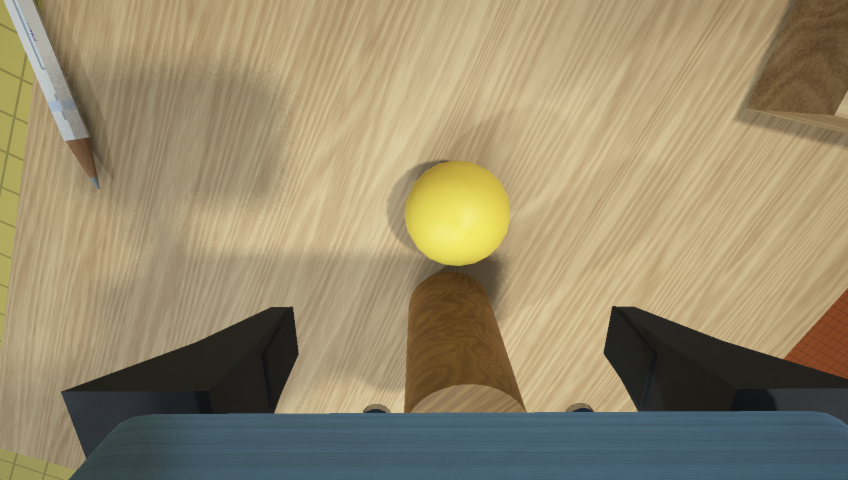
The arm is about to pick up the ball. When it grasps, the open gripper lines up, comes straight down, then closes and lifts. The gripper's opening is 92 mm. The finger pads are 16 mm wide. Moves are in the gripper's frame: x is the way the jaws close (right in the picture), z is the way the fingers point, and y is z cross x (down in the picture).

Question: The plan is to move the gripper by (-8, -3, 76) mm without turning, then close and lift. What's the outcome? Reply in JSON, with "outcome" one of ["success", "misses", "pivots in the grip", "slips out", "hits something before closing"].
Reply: {"outcome": "success"}

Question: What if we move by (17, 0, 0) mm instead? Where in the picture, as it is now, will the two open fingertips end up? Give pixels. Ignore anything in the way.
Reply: (354, 330) and (663, 329)

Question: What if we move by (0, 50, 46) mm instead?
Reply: (338, 368) and (545, 367)

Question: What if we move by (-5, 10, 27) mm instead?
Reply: (307, 312) and (558, 311)

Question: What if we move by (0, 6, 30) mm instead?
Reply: (320, 298) and (569, 298)
